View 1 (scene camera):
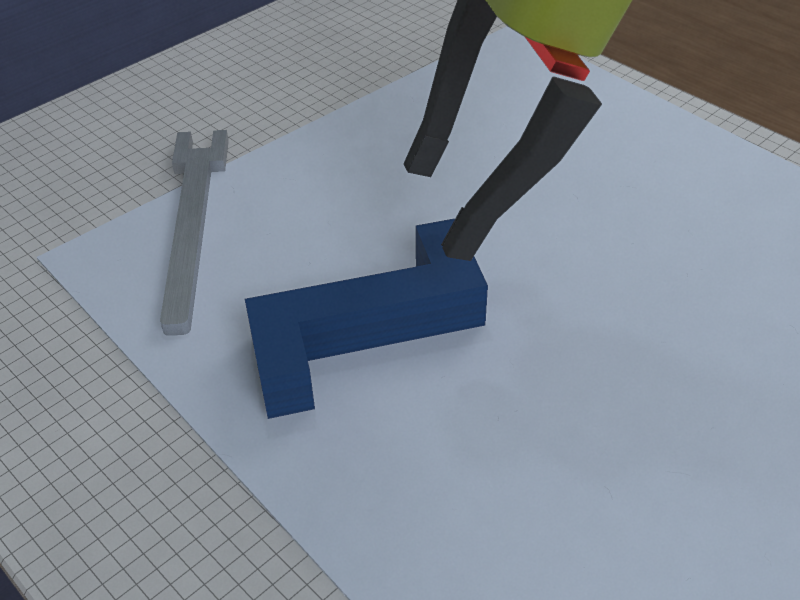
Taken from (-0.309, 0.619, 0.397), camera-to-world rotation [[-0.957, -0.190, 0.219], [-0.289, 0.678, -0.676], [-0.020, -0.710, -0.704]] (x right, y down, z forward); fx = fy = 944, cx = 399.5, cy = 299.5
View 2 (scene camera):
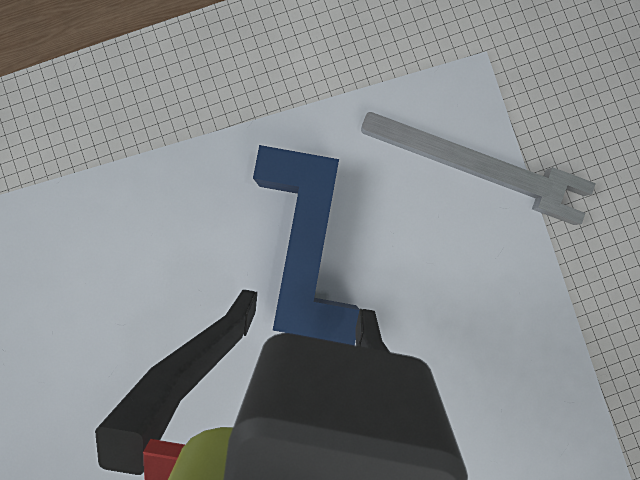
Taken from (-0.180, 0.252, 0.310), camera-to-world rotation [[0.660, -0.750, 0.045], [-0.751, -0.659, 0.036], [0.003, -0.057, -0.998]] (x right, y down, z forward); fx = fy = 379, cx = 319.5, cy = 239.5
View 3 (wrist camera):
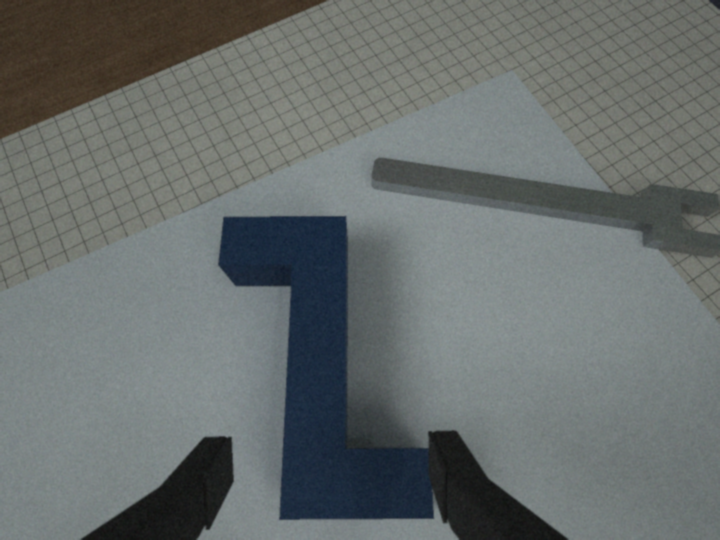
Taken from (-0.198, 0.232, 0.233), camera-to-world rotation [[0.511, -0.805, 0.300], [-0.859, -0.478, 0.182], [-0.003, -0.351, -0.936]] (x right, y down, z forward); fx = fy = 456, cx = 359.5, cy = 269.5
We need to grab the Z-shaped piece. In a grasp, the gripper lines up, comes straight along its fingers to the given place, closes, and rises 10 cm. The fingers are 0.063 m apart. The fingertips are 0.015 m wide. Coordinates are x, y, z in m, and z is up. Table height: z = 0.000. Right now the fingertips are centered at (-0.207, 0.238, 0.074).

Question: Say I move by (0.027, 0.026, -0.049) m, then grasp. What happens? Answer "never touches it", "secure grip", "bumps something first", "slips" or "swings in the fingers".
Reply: secure grip

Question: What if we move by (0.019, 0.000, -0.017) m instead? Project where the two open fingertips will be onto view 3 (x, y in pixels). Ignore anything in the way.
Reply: (275, 409) and (445, 405)

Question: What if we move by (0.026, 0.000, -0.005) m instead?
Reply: (281, 388) and (461, 384)

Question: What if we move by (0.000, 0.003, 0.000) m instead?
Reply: (225, 453) and (419, 448)

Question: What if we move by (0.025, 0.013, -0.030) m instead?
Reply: (263, 380) and (419, 376)

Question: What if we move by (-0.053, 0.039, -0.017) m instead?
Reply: (58, 539) and (244, 534)

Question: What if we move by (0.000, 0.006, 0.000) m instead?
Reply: (217, 448) and (411, 443)

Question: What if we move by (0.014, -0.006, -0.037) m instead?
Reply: (288, 430) and (444, 426)

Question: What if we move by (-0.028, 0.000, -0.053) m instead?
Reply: (226, 517) and (378, 513)
